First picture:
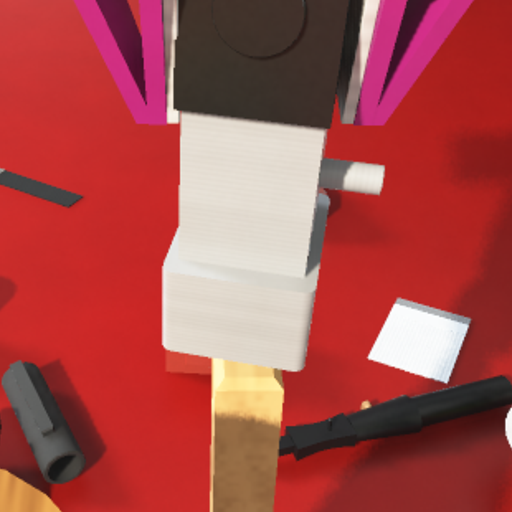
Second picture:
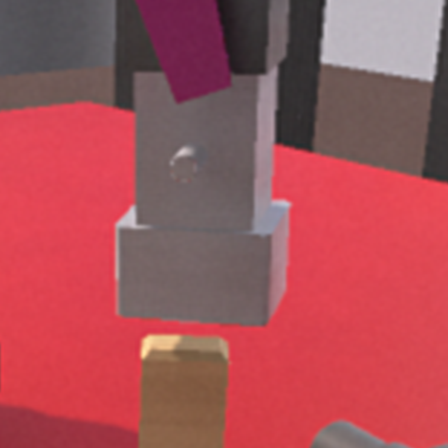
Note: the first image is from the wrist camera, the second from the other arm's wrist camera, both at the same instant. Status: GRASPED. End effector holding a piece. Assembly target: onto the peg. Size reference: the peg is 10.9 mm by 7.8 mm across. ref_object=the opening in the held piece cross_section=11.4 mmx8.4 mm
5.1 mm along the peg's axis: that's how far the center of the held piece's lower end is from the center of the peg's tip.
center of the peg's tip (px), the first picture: [247, 351]
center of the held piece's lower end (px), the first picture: [244, 308]
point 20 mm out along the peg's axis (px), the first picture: [254, 207]
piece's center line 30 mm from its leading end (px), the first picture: [265, 66]
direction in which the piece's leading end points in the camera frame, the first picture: [-0.03, 0.79, 0.61]
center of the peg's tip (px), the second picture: [185, 342]
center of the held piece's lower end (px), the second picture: [202, 303]
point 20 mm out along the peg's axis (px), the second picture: [193, 181]
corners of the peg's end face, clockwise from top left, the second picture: [151, 334], [219, 336], [220, 351], [150, 348]
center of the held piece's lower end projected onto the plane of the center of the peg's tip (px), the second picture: [200, 342]
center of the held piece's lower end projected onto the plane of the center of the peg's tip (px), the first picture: [243, 341]
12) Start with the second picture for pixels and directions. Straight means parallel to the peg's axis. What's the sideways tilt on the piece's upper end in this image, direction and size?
Left, 2°
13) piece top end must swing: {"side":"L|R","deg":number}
{"side":"R","deg":2}
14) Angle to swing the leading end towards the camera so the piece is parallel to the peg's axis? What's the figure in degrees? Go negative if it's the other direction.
+1
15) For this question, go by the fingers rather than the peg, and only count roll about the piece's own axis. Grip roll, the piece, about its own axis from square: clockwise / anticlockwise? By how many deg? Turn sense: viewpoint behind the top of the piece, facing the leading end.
clockwise, 12°
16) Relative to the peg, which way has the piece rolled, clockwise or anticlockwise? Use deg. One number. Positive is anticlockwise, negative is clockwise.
-12
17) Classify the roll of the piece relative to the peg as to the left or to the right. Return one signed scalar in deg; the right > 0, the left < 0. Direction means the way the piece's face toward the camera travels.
-12
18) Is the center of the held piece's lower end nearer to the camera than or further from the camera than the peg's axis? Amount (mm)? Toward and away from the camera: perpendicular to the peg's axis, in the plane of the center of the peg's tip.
further, 0.4 mm
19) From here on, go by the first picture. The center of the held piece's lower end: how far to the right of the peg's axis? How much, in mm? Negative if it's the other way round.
-0.5
